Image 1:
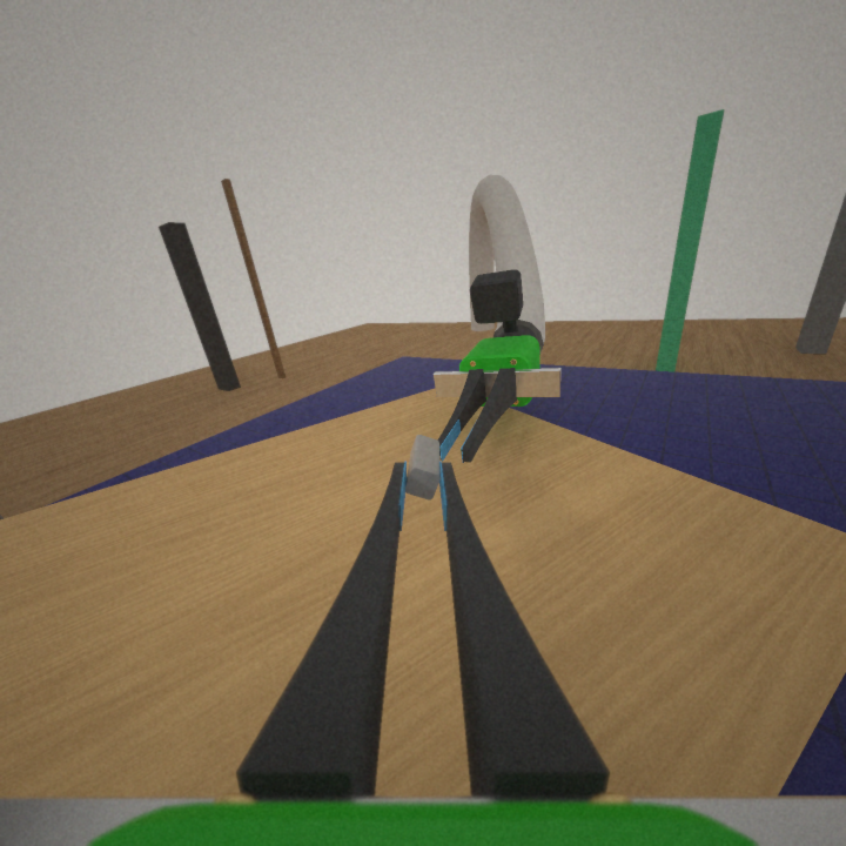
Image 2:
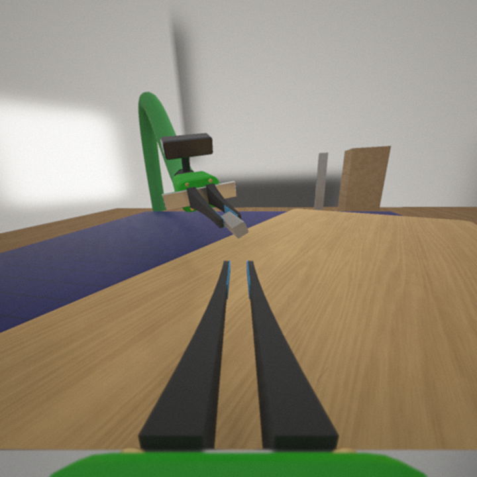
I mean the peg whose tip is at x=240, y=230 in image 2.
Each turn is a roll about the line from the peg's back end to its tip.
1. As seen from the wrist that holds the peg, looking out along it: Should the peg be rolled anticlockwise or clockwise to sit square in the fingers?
anticlockwise
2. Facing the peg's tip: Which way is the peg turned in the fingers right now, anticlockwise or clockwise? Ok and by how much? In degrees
18° anticlockwise
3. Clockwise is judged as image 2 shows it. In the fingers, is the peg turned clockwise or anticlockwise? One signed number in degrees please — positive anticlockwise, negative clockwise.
18
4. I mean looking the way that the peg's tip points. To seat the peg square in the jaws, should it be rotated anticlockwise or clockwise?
anticlockwise
